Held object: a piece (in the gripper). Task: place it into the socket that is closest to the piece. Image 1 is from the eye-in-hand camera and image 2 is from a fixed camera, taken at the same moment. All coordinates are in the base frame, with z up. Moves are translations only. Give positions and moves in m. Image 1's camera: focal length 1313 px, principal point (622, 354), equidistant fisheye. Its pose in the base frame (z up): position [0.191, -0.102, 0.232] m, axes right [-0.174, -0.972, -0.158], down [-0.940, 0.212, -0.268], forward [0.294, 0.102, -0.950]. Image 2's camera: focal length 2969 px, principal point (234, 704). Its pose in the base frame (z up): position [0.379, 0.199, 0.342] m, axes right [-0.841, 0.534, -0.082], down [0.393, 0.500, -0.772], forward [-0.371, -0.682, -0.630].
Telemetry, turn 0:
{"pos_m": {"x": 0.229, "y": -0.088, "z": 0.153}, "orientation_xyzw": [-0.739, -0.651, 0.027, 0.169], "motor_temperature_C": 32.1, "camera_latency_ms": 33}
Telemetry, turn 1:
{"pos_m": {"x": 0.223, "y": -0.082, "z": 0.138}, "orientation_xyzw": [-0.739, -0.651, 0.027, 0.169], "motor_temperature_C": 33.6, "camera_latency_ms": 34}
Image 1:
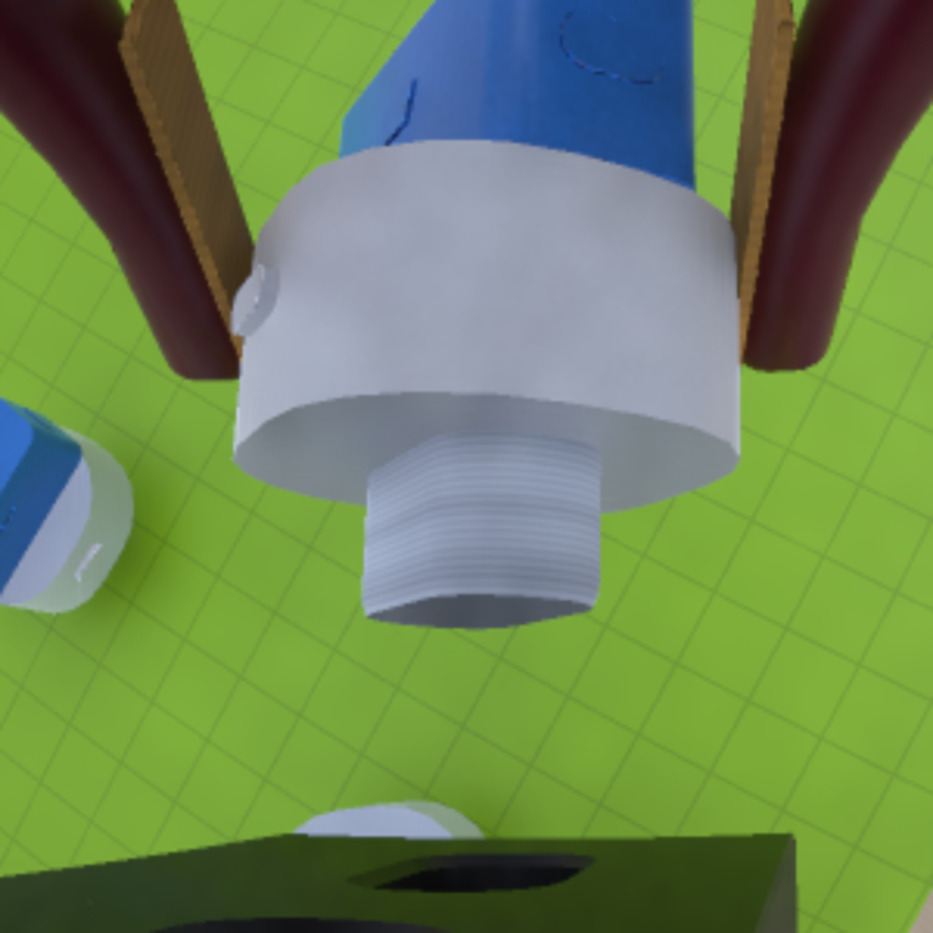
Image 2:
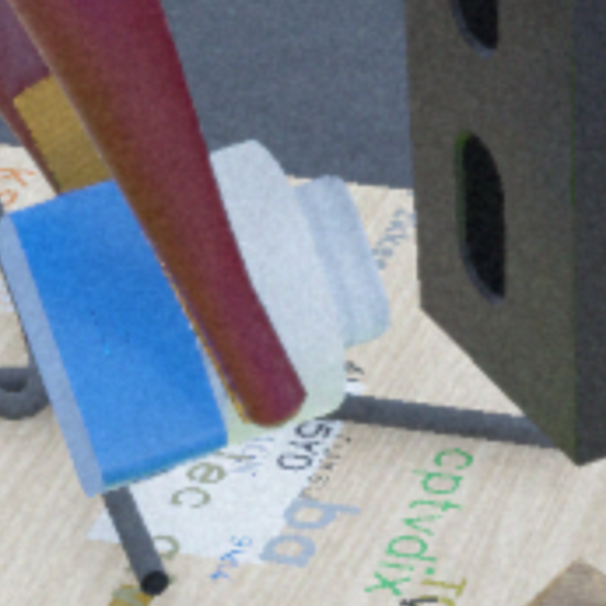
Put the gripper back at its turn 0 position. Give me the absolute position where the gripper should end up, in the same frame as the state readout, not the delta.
{"x": 0.229, "y": -0.088, "z": 0.153}

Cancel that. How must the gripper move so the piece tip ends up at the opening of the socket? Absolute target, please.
{"x": 0.206, "y": -0.079, "z": 0.138}
